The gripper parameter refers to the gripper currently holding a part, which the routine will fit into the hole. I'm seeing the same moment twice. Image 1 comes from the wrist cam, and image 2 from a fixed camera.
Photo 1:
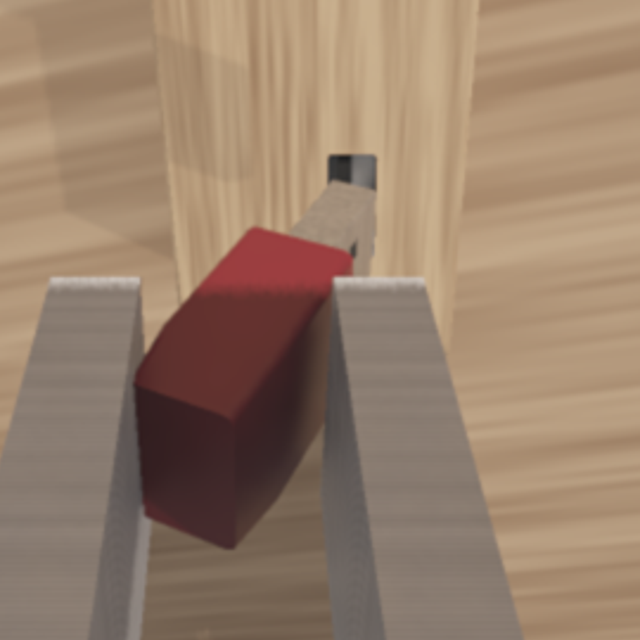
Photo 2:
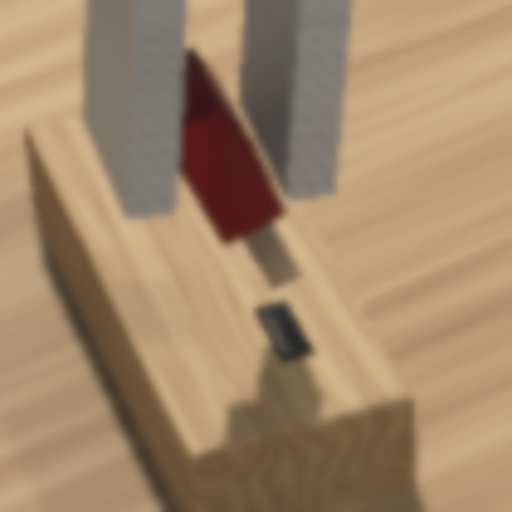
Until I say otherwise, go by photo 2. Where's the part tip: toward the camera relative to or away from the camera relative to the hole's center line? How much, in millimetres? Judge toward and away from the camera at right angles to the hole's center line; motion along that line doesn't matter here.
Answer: 2.7 mm away

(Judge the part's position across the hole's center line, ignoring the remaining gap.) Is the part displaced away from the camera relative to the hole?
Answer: Yes

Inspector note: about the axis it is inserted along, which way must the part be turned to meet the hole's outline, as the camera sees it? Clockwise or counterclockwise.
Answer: counterclockwise

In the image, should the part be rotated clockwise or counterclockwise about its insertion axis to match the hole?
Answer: counterclockwise

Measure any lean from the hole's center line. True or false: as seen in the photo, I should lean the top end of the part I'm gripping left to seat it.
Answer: False

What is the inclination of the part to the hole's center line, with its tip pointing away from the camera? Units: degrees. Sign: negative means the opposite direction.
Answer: 7

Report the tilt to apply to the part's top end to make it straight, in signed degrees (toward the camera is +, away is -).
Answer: -7°

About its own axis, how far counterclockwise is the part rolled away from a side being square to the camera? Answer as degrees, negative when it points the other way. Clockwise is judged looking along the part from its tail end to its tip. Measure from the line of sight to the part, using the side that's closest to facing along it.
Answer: -3

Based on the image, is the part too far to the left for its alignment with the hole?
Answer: Yes

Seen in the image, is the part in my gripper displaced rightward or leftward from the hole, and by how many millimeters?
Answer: Leftward, 0.7 mm

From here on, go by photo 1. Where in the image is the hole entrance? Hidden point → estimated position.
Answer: (351, 207)

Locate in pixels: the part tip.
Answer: (351, 238)

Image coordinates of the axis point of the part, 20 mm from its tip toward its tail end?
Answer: (259, 364)

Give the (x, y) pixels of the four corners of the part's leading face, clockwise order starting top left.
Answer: (331, 178), (378, 189), (369, 295), (326, 283)

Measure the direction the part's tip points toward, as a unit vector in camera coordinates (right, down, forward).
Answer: [0.45, -0.52, 0.73]

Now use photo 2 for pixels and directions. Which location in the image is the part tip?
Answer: (274, 257)

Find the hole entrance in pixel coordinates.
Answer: (284, 330)

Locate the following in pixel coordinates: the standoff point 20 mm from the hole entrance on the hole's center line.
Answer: (276, 213)

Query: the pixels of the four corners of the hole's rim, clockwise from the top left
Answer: (251, 307), (286, 298), (317, 354), (281, 363)

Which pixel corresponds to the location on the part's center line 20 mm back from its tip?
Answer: (217, 157)

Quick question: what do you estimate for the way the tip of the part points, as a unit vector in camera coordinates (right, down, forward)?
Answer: [0.30, 0.61, 0.73]

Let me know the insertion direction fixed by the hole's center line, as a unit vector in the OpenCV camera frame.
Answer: [-0.01, 0.76, 0.65]

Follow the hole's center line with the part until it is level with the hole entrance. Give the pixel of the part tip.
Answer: (278, 318)

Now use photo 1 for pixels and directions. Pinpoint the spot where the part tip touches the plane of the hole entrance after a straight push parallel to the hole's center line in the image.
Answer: (353, 184)
